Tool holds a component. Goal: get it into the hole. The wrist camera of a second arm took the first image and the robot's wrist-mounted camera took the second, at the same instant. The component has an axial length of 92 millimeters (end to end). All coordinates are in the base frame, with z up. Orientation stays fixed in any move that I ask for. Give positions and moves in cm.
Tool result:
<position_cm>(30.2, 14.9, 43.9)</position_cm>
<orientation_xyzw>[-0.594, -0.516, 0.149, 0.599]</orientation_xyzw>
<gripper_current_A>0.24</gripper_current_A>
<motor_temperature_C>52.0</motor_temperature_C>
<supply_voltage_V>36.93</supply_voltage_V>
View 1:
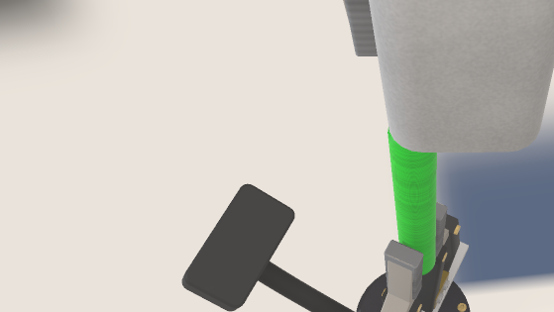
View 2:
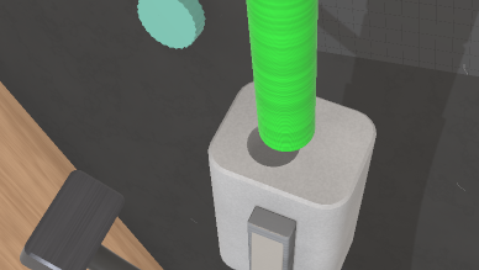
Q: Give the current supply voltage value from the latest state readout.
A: 36.93 V
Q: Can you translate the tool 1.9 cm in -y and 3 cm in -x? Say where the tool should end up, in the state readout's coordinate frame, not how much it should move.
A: (27.2, 13.0, 43.9)
